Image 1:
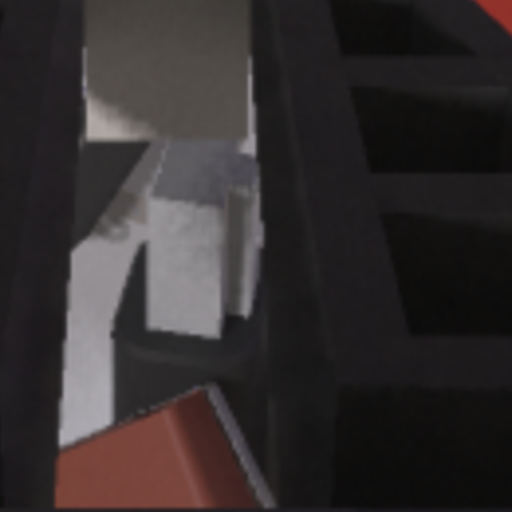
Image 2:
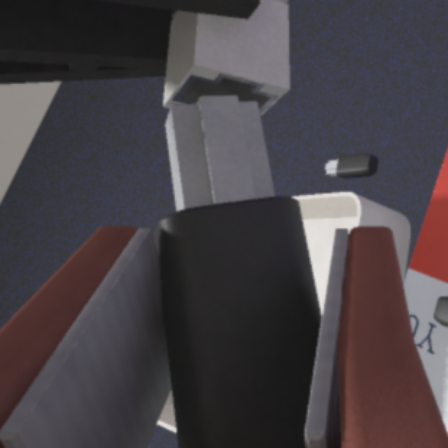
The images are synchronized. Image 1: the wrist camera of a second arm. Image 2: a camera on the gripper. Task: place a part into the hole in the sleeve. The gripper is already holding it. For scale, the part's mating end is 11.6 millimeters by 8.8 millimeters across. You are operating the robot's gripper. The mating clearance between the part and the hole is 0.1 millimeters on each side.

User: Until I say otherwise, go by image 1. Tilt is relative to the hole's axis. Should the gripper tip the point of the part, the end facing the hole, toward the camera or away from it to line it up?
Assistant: Away from it
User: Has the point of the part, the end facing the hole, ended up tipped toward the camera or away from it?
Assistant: Toward the camera
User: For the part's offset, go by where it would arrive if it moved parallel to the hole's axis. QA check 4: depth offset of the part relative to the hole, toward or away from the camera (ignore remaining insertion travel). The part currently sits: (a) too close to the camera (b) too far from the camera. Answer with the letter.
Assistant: a
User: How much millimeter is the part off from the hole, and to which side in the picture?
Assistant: 3 mm to the right
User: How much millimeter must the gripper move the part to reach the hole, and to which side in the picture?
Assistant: 3 mm to the left
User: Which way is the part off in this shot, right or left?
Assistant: It's off to the right.
